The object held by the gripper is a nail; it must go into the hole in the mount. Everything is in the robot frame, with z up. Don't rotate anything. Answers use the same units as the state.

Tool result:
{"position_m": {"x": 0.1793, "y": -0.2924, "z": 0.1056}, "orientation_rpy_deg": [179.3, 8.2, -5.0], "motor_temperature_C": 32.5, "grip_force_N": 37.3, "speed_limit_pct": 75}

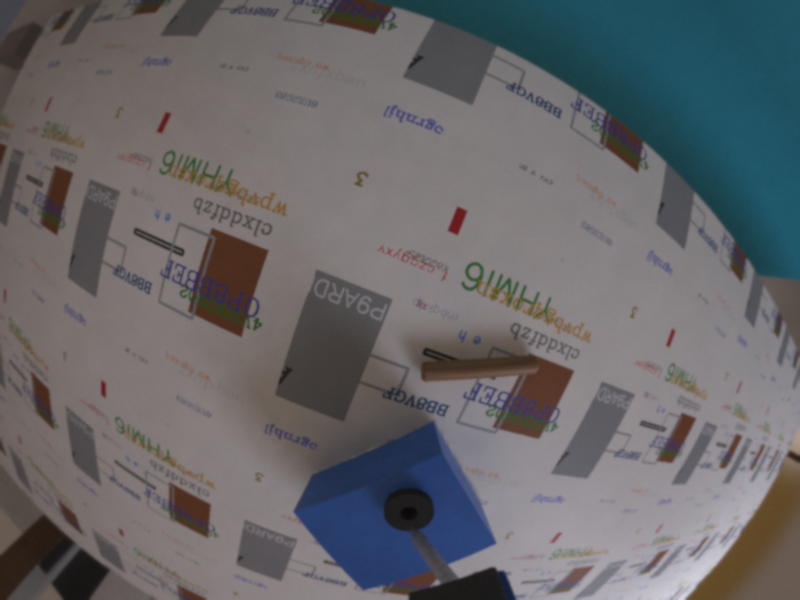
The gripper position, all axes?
{"x": 0.1793, "y": -0.2924, "z": 0.1056}
